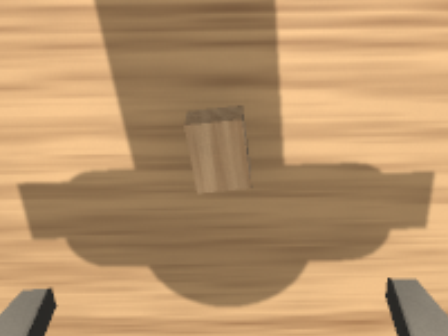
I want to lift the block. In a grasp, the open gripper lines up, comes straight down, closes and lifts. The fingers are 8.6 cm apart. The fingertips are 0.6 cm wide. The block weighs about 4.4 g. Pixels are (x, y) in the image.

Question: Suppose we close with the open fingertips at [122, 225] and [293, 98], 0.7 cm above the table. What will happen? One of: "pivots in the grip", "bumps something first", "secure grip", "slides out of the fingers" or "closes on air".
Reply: secure grip
